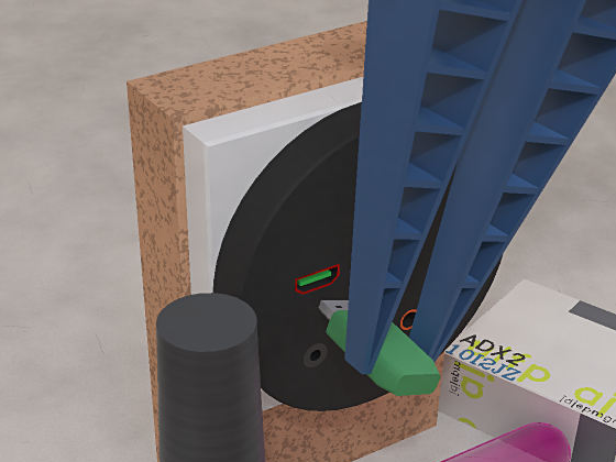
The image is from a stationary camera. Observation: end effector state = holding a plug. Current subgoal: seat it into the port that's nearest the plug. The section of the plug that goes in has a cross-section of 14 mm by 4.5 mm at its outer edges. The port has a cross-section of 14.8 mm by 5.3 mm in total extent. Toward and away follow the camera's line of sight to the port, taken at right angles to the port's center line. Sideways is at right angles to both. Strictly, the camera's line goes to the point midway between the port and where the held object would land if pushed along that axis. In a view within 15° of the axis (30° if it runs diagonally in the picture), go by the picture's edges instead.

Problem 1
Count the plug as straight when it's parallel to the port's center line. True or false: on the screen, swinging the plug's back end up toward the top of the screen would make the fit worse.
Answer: False

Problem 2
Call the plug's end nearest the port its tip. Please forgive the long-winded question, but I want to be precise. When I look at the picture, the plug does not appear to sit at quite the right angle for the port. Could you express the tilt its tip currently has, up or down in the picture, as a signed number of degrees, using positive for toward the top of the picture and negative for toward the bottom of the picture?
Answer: +2°

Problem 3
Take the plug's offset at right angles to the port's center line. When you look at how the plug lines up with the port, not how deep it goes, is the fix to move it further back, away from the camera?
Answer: No

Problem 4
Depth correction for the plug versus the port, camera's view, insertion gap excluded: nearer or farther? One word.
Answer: nearer

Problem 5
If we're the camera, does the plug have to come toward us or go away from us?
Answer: toward us

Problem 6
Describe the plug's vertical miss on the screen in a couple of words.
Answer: Too far down

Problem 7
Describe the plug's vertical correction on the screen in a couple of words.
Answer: Move it up

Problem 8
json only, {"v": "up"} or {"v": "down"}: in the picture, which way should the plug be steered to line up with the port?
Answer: {"v": "up"}

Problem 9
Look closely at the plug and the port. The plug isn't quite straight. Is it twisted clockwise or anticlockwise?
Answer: clockwise
